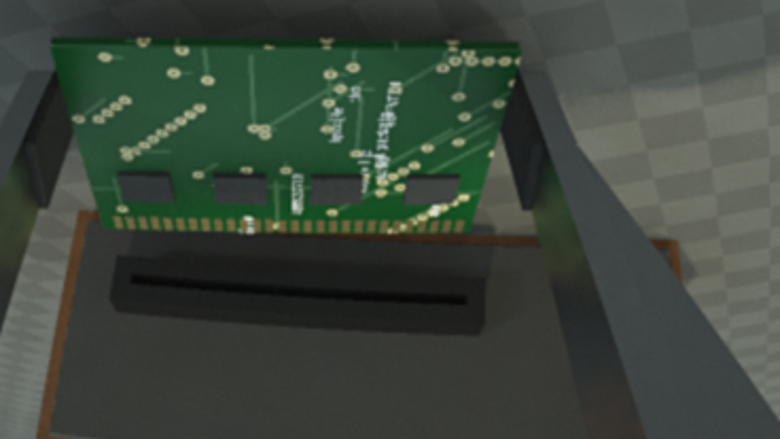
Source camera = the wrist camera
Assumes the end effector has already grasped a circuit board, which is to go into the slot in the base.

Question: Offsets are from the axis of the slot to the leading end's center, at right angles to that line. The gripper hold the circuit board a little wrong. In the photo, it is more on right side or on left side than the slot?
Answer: Left side
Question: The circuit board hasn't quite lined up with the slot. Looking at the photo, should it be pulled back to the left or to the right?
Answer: It should be pulled back to the right.
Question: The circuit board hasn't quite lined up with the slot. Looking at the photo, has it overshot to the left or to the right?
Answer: It has overshot to the left.
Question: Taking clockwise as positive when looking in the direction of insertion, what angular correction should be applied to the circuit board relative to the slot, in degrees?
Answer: 4.0°
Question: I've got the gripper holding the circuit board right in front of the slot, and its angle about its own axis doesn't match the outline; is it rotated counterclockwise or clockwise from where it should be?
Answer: It's rotated 4.0° counterclockwise from where it should be.
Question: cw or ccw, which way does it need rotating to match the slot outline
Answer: cw
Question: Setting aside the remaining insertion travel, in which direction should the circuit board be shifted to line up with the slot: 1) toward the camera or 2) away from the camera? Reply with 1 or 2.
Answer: 1
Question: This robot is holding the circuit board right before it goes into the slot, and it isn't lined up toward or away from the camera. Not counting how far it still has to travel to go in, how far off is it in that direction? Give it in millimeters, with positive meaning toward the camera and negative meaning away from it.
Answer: -4 mm
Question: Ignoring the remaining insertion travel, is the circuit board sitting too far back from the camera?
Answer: Yes.
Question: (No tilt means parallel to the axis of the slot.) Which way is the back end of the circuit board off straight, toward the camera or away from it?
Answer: Away from the camera, by 6.4°.
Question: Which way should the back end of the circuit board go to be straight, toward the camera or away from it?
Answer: Toward the camera, by 6.4°.
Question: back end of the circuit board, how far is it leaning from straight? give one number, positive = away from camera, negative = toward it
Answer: +6.4°
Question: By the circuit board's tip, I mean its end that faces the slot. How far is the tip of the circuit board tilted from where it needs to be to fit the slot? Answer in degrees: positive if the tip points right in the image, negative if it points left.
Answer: -1.7°
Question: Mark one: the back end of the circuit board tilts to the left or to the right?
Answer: right
